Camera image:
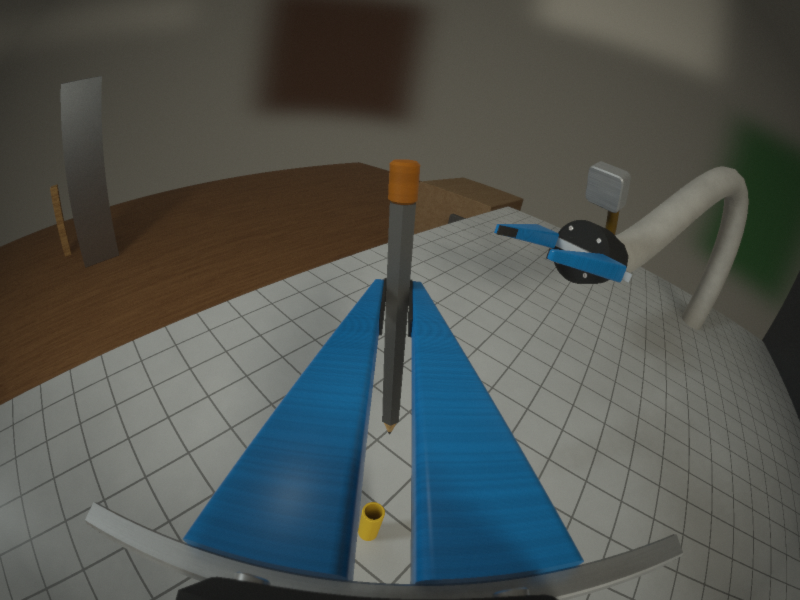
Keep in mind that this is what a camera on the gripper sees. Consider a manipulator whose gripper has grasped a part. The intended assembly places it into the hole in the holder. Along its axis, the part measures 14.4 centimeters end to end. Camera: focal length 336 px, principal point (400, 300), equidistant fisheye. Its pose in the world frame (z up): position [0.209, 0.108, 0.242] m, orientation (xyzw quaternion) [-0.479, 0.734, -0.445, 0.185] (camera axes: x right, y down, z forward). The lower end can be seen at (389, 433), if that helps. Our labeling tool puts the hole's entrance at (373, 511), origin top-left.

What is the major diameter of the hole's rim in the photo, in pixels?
18 px
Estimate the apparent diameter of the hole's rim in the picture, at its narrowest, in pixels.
16 px
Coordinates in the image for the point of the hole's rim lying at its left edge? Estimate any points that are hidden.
(364, 509)
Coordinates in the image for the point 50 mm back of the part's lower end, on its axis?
(393, 371)
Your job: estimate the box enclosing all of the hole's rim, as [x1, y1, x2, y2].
[364, 503, 382, 519]
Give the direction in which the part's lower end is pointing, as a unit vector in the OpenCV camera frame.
[-0.05, 0.85, 0.53]
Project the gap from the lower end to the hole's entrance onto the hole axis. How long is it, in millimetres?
36.9 mm
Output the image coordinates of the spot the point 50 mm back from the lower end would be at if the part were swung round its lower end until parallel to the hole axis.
(403, 373)
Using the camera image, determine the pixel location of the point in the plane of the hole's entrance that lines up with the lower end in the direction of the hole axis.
(382, 464)
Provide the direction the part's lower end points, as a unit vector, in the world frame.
[-0.06, -0.08, -0.99]
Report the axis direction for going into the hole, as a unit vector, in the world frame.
[0.00, 0.00, -1.00]
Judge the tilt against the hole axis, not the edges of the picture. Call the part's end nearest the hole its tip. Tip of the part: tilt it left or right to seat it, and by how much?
Left by 6°
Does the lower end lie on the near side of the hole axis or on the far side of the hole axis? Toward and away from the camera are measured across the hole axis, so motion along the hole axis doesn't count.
far side
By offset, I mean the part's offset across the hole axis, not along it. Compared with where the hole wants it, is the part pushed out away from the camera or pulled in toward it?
Pushed out
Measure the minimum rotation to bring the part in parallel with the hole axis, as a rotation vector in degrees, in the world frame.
[5, -4, 0]
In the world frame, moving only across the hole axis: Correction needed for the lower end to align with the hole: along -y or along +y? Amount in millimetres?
+y, 20.1 mm
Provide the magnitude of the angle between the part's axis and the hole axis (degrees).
6 degrees
